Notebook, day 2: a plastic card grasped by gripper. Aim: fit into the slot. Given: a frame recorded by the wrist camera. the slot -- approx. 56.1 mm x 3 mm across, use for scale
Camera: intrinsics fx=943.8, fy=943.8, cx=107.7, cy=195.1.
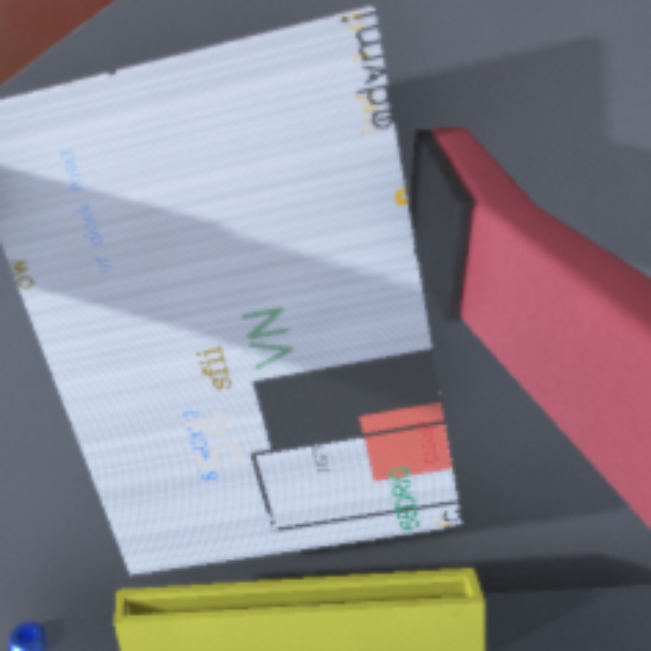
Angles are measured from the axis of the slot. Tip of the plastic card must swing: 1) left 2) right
1

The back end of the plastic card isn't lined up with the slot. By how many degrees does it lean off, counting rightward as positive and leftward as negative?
-7°
